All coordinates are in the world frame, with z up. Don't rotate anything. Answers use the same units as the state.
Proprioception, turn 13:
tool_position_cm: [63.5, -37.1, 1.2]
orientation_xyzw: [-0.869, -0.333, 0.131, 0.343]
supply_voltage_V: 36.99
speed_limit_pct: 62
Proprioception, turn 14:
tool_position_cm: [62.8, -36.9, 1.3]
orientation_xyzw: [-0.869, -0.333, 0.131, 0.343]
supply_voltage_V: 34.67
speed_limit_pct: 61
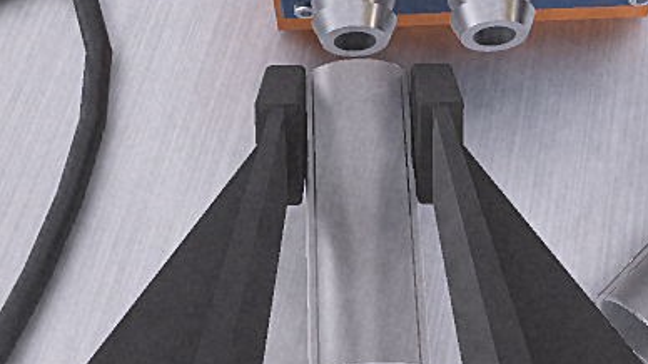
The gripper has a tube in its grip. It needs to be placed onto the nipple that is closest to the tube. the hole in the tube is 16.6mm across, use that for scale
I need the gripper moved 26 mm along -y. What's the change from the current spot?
[0.0, -2.6, 0.0]
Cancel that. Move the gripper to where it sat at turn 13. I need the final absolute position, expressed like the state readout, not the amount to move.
[63.5, -37.1, 1.2]
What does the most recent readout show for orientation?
[-0.869, -0.333, 0.131, 0.343]
